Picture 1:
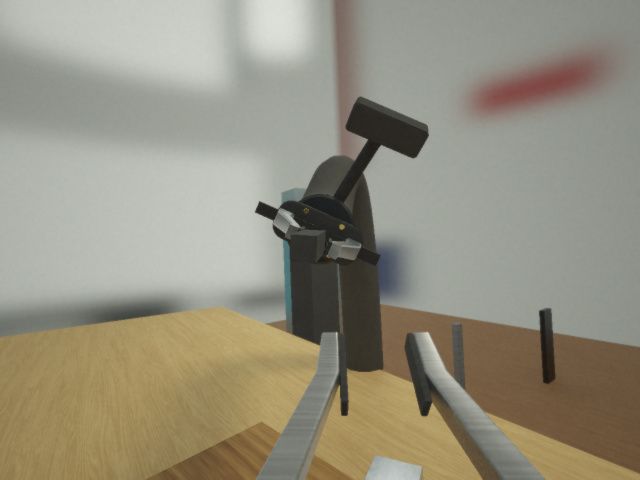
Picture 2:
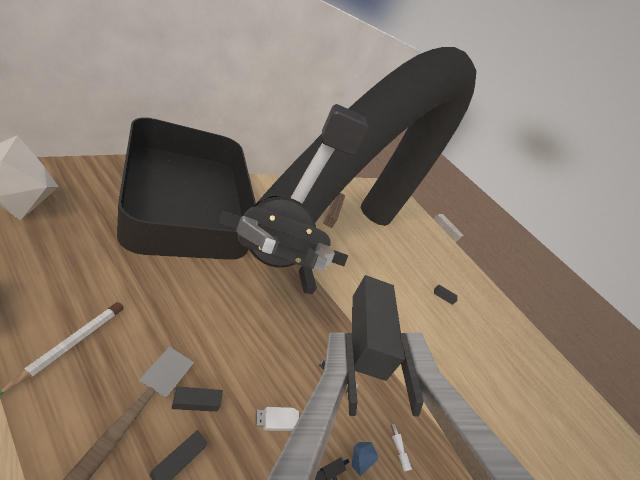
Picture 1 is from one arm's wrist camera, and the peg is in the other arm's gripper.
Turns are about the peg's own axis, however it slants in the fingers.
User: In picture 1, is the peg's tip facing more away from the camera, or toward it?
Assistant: Toward
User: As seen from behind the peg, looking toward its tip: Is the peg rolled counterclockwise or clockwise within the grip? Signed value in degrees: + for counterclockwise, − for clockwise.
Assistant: -21.3
